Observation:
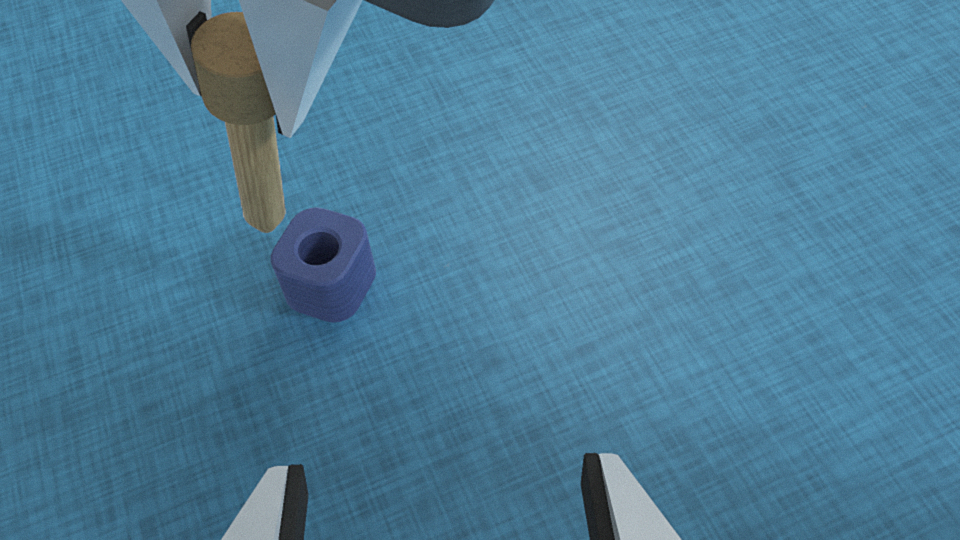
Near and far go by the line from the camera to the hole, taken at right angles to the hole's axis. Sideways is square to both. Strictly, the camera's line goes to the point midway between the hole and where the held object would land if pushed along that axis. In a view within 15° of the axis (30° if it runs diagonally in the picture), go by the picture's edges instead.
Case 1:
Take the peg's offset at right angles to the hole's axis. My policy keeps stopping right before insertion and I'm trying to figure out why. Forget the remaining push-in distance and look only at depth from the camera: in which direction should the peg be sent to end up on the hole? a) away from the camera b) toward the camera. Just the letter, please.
b
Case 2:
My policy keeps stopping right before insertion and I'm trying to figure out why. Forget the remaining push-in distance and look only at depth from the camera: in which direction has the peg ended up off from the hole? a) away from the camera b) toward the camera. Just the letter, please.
a
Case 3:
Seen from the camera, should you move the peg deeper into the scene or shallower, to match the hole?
Shallower
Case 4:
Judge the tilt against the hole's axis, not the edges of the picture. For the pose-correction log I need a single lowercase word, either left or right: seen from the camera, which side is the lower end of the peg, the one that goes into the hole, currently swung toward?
left
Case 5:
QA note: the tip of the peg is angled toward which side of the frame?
Left
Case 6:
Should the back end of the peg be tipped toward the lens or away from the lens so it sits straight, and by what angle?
Away from the lens, 7°
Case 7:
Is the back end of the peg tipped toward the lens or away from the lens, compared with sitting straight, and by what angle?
Toward the lens, 7°
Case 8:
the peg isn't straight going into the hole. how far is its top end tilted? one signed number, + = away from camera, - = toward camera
-7°
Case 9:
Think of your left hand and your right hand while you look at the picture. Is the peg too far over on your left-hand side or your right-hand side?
It's too far over on the left-hand side.
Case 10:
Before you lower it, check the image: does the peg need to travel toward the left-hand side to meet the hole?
No
